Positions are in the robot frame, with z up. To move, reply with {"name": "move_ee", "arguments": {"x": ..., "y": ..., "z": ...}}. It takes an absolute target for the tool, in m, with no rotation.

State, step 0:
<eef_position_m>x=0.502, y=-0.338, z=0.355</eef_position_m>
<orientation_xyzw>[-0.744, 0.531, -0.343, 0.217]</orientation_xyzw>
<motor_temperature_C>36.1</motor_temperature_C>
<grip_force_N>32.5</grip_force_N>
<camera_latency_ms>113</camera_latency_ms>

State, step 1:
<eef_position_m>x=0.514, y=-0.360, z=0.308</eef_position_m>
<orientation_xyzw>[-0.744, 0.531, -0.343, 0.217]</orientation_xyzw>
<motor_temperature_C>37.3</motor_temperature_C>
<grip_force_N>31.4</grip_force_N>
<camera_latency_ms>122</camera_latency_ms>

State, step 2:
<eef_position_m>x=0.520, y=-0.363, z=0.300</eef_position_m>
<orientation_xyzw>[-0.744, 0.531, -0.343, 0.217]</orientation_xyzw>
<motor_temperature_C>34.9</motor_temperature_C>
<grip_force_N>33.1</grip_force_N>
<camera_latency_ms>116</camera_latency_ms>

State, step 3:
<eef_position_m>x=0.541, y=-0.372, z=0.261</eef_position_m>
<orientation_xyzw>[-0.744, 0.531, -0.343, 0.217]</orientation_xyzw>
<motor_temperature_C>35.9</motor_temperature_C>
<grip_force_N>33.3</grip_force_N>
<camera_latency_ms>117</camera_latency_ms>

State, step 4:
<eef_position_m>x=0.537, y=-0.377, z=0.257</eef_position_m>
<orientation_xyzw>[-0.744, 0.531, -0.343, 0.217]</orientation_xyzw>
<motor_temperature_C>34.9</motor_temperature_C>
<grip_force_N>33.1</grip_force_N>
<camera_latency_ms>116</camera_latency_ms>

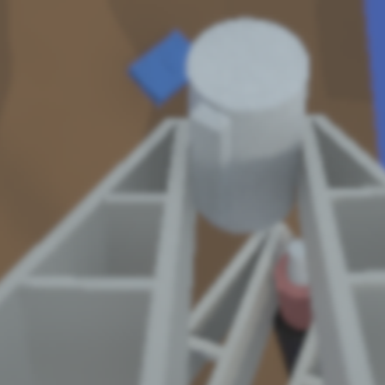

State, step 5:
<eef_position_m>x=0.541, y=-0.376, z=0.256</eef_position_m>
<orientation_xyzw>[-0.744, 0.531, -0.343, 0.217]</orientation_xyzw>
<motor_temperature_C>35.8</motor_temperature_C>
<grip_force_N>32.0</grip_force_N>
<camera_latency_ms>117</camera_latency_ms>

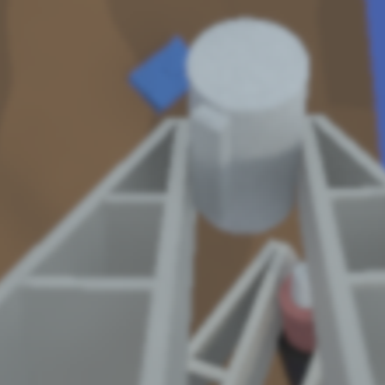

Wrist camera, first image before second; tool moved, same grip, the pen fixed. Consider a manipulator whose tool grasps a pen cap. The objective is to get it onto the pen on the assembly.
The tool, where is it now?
x=0.541, y=-0.376, z=0.256
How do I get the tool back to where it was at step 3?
{"name": "move_ee", "arguments": {"x": 0.541, "y": -0.372, "z": 0.261}}
